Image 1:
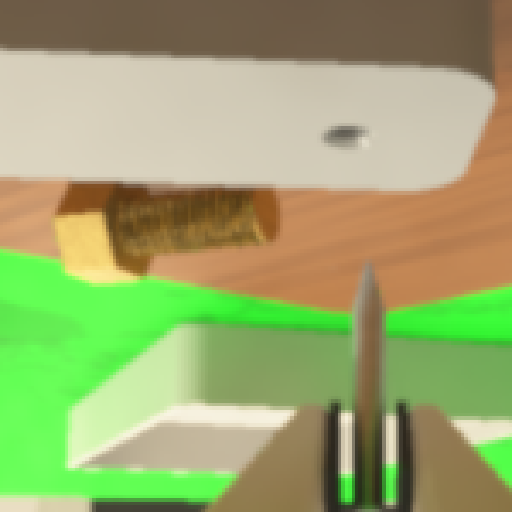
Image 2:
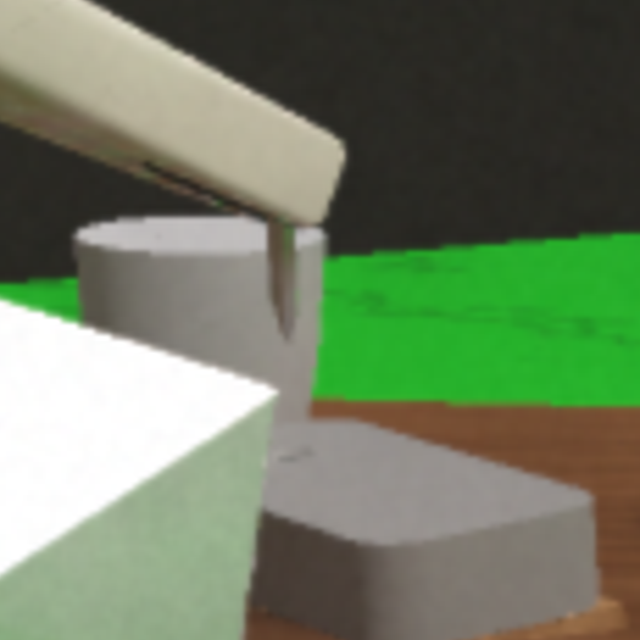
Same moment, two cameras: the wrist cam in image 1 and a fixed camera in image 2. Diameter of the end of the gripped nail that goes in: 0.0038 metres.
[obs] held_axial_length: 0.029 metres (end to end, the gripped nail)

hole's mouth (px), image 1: (349, 137)
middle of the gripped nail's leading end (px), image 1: (368, 262)
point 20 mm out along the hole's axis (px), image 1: (348, 307)
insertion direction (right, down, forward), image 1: [0.00, -0.95, 0.31]
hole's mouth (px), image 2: (290, 452)
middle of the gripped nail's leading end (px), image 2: (288, 343)
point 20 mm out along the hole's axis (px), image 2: (280, 304)
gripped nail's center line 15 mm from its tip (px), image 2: (280, 232)
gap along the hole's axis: 14.0 mm
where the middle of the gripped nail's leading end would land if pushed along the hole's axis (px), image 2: (296, 446)
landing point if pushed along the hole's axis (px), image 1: (368, 146)
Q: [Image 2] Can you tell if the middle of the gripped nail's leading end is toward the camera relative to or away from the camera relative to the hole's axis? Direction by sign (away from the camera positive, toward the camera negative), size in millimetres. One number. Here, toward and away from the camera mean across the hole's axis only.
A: 3.2
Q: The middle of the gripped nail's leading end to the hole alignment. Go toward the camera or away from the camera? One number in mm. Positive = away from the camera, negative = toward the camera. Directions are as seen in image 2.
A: -3.2
